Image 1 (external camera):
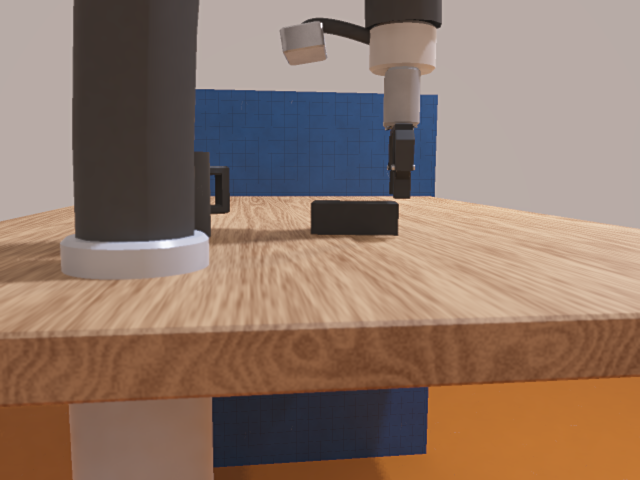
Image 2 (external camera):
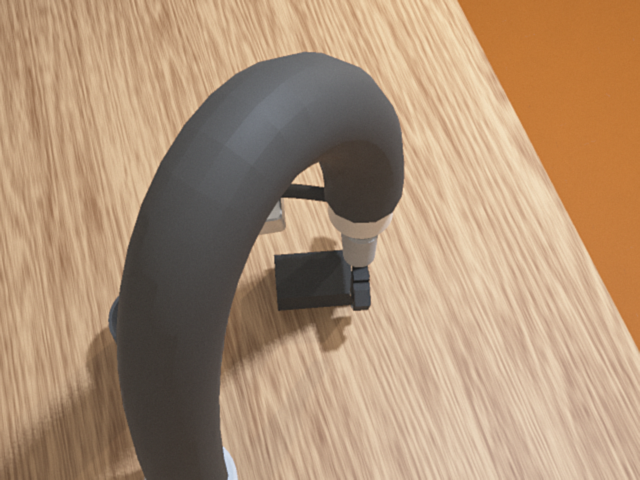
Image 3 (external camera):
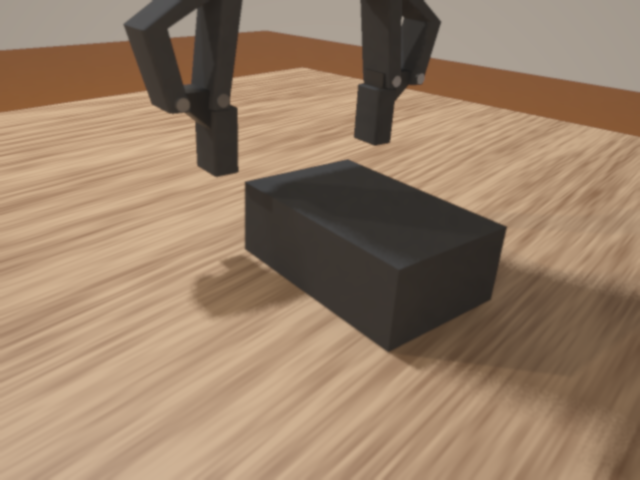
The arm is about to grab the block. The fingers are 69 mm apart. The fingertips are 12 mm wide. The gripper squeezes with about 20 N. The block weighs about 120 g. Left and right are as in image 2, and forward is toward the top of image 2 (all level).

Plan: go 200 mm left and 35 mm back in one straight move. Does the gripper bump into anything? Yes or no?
Yes
